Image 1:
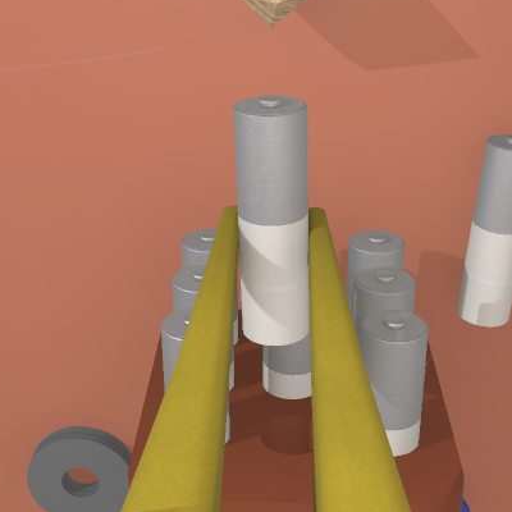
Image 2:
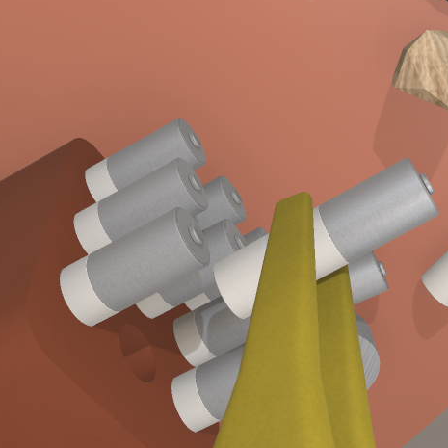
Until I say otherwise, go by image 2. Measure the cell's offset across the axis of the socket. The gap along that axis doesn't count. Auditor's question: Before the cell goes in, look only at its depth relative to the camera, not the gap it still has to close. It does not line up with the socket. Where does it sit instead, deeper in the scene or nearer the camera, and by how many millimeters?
Nearer the camera, 2 mm
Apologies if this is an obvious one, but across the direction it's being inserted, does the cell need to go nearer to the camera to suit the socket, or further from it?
further
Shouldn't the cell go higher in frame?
No
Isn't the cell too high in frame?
Yes
